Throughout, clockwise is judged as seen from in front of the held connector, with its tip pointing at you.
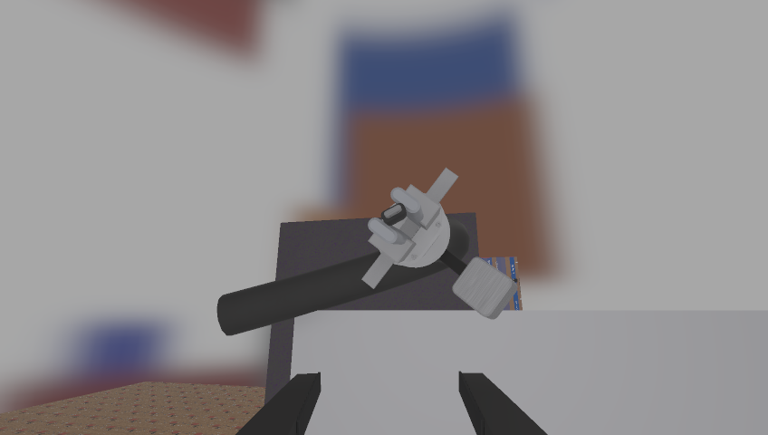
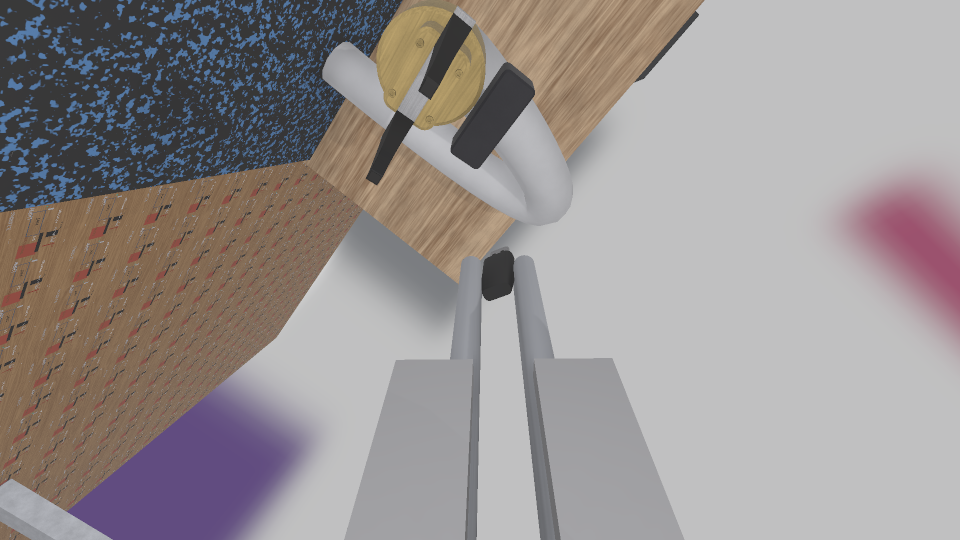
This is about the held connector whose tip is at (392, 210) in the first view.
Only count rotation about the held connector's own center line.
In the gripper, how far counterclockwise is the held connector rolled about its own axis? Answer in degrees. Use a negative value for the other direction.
-25
